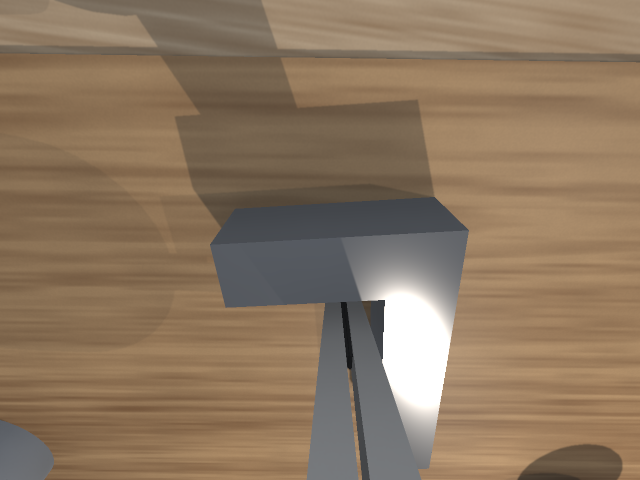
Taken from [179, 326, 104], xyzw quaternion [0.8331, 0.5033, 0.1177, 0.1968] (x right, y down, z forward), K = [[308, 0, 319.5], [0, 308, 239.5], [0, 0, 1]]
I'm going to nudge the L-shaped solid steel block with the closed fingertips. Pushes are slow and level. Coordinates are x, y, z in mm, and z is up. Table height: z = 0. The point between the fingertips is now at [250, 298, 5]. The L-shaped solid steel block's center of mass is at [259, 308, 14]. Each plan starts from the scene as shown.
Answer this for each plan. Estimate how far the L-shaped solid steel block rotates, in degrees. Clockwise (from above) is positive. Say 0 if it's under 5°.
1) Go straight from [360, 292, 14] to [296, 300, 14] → 0
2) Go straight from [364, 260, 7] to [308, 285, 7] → 0
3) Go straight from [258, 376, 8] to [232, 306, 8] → -31
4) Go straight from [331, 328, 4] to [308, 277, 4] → 25
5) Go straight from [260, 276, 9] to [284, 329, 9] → -28
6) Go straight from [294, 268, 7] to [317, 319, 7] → -30
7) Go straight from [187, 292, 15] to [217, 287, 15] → -6
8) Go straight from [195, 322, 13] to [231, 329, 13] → 7
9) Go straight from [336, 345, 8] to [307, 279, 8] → 25
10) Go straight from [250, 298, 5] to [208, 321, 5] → 7
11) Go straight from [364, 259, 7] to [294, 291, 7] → 0
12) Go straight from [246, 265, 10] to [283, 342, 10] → -18
